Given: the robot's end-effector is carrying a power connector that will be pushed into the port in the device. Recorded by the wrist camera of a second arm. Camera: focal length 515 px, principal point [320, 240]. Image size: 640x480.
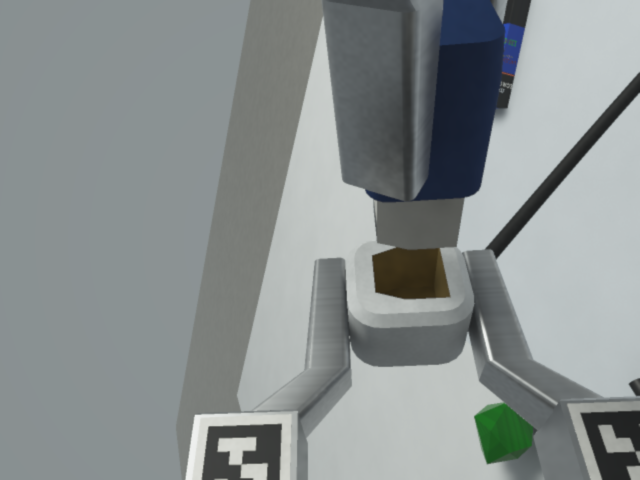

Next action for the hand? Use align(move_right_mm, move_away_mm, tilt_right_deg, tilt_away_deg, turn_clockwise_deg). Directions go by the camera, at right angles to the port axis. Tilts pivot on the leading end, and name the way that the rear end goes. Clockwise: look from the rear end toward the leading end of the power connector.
align(0.0, -1.2, 0, 0, 0)
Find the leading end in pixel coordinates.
[412, 223]
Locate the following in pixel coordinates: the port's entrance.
[408, 271]
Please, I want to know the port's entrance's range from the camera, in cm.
10.2 cm
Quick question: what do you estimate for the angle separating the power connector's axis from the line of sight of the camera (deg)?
45
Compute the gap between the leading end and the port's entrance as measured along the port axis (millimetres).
12.0
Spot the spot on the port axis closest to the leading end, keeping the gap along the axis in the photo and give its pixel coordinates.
[411, 228]
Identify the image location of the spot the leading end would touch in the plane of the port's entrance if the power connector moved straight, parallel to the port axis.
[409, 266]
